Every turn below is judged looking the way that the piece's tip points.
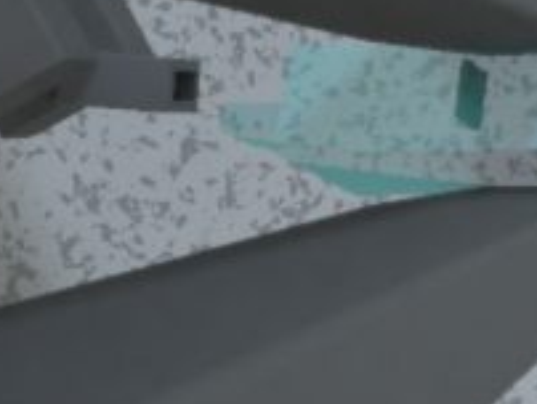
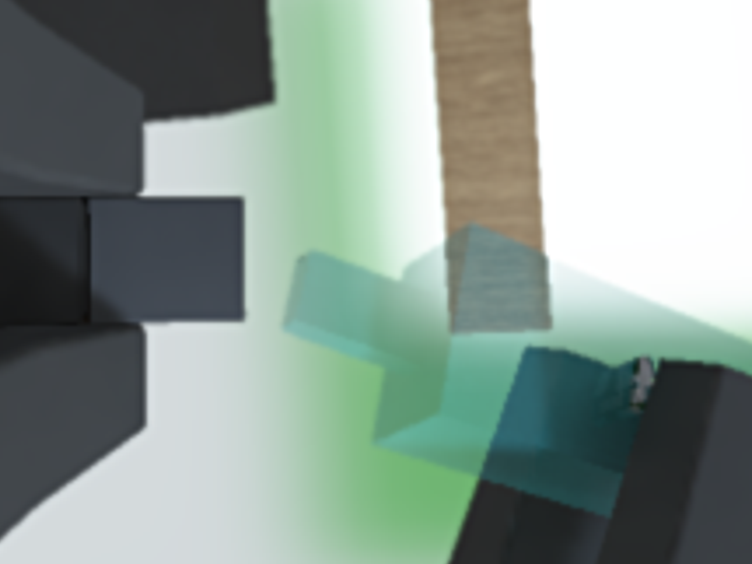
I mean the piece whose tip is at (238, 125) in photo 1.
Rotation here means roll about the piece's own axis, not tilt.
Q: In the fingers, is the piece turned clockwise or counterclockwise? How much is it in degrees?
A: clockwise, 19°
